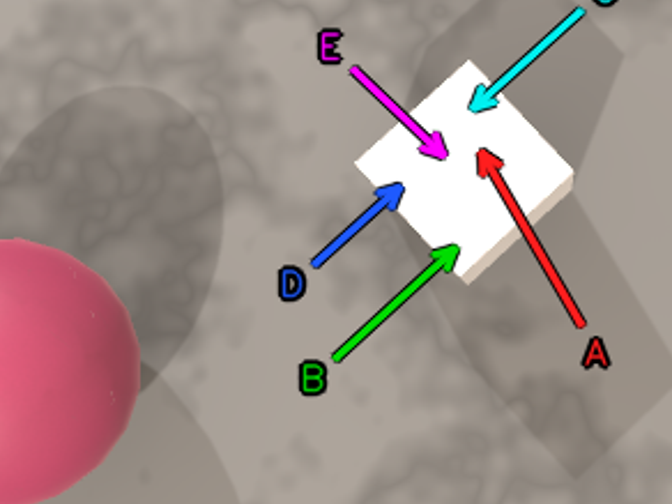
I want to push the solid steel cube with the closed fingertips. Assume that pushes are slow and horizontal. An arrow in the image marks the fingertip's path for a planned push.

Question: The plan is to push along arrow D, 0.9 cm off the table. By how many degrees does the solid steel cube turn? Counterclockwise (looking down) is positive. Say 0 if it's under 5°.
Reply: -15
